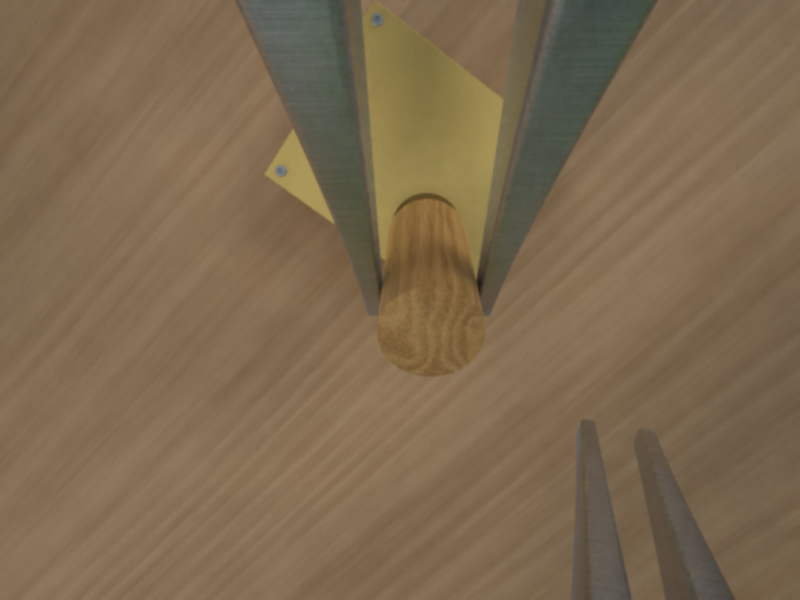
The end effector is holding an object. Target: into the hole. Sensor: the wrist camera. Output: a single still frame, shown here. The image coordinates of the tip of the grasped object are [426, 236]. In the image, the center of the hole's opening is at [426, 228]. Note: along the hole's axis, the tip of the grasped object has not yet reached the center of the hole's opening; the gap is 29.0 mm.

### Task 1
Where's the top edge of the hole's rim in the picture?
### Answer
[426, 192]

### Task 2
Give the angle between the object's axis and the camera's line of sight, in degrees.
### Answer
23°

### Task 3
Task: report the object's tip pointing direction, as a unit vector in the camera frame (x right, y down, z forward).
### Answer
[0.02, -0.51, 0.86]

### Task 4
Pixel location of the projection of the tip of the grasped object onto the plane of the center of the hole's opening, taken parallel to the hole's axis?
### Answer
[426, 229]

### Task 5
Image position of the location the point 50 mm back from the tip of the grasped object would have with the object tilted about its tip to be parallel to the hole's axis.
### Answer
[429, 253]

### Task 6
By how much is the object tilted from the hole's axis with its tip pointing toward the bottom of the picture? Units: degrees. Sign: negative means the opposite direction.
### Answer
-17

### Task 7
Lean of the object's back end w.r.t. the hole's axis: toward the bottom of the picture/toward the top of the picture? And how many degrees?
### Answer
Down, 17°

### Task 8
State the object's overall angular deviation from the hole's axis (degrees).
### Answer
17°
